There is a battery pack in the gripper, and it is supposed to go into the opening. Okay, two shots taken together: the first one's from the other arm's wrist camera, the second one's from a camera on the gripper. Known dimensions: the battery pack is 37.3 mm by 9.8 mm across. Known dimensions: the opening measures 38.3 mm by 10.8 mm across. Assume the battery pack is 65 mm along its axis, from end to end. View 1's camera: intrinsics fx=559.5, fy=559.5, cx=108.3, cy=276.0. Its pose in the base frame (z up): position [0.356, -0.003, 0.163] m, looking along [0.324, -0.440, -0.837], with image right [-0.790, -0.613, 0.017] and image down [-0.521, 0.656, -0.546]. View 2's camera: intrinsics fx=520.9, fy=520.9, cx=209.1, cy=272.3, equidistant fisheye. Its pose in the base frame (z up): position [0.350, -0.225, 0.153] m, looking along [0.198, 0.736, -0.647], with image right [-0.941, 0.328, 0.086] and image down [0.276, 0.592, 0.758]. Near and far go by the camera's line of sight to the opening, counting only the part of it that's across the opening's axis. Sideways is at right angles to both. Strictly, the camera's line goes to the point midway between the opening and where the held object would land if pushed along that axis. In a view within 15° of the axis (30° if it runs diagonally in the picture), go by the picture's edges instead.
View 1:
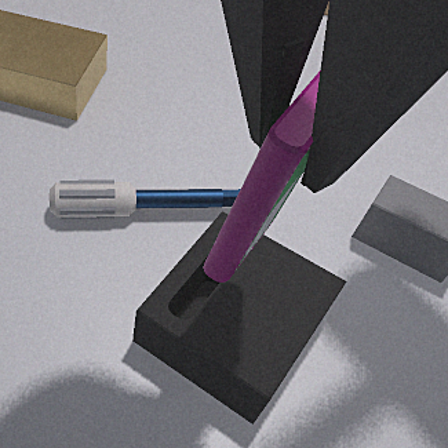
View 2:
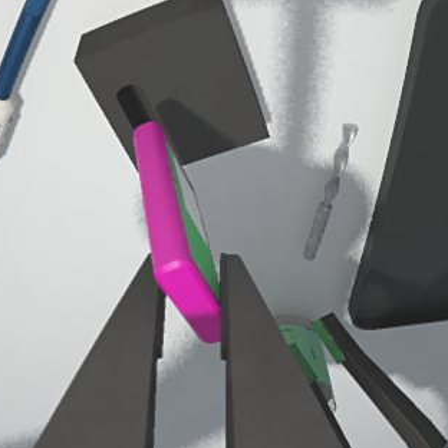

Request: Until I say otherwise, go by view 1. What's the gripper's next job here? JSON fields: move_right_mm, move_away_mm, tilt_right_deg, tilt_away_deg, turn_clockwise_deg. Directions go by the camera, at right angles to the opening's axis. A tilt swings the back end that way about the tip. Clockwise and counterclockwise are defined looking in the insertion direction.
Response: {"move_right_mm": -8.1, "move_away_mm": 1.3, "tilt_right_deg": -6, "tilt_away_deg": 2, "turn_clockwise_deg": 1}
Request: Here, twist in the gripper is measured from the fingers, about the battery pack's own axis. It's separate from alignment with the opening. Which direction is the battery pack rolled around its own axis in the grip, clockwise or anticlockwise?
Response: Anticlockwise
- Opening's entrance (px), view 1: (202, 282)
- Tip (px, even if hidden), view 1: (238, 243)
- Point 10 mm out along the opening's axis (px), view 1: (206, 268)
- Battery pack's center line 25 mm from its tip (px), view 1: (263, 199)
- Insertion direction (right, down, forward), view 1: [-0.02, 0.55, 0.84]
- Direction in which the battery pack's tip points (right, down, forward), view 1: [-0.09, 0.48, 0.87]
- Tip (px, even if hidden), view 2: (165, 163)
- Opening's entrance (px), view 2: (145, 124)
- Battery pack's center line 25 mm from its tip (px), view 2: (175, 209)
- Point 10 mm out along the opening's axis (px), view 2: (145, 138)
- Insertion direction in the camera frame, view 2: [-0.09, -0.76, 0.65]
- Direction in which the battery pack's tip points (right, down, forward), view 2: [-0.19, -0.73, 0.66]
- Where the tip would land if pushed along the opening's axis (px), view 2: (163, 115)
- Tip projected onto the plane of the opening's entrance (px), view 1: (221, 291)
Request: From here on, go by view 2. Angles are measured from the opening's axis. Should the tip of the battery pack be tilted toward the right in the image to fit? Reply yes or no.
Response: yes
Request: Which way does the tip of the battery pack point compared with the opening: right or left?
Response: Left
